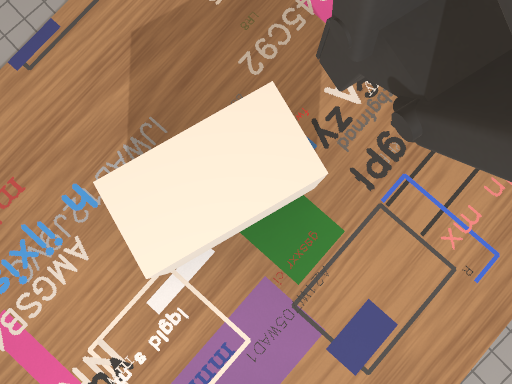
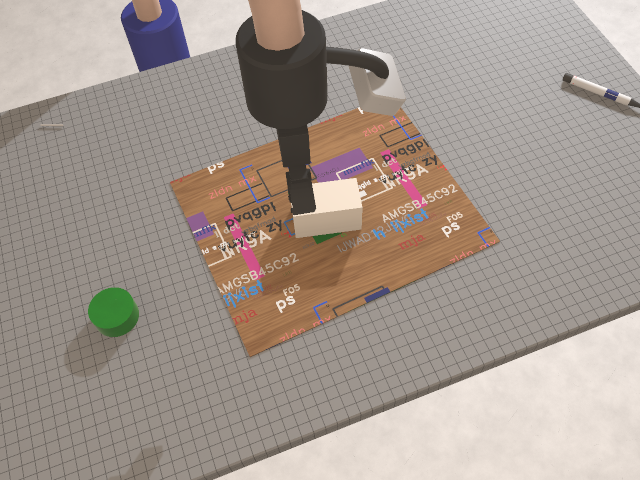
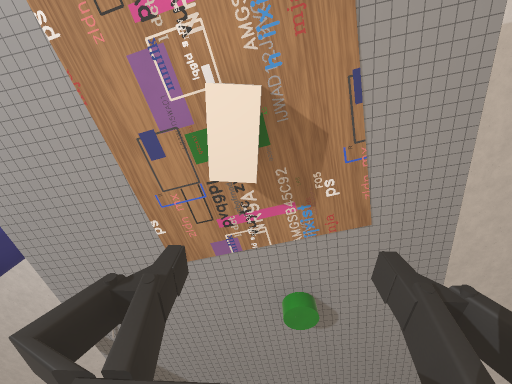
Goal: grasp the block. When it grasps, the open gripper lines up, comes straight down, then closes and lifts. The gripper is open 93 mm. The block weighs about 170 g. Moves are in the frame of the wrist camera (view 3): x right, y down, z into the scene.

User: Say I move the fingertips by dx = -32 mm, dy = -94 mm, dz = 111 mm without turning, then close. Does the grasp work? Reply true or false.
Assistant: true

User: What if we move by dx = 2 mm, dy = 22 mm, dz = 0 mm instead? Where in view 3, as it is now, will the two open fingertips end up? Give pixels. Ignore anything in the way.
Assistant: (191, 302) and (379, 309)

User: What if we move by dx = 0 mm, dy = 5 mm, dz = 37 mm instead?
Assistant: (203, 250) and (345, 254)

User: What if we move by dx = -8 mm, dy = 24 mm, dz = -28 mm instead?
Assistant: (141, 346) and (392, 356)
